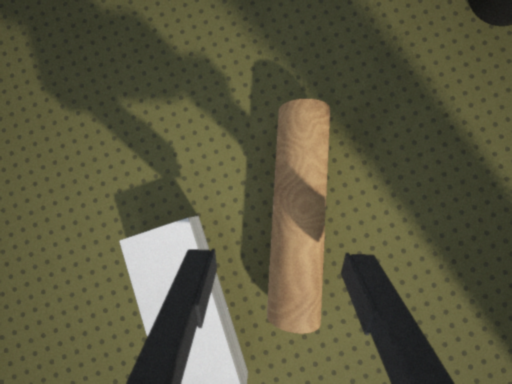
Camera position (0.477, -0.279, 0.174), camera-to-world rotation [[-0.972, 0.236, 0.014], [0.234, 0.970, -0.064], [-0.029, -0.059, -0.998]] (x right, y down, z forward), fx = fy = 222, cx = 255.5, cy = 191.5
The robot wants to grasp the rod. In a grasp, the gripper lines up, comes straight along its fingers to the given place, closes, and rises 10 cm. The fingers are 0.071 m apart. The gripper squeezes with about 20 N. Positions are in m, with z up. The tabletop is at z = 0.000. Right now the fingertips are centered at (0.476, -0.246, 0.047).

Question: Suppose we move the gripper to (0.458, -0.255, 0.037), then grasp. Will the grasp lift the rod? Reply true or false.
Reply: false

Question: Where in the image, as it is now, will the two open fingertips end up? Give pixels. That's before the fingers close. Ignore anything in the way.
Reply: (243, 234) and (360, 238)

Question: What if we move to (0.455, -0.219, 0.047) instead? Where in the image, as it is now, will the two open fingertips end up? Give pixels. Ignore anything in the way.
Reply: (263, 298) and (392, 303)

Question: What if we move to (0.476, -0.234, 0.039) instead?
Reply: (223, 276) and (343, 280)

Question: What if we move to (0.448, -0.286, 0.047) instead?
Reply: (247, 179) and (371, 182)

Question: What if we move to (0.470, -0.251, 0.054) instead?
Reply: (221, 250) and (354, 254)
